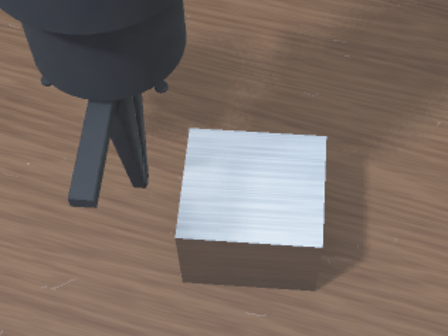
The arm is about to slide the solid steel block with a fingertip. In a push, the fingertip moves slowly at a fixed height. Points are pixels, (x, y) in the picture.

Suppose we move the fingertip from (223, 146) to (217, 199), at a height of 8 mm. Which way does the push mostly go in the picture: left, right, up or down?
down

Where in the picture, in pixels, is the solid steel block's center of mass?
(253, 210)

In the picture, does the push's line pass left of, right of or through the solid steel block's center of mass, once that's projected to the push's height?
Left of it

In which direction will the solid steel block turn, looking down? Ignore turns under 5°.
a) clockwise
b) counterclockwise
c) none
b
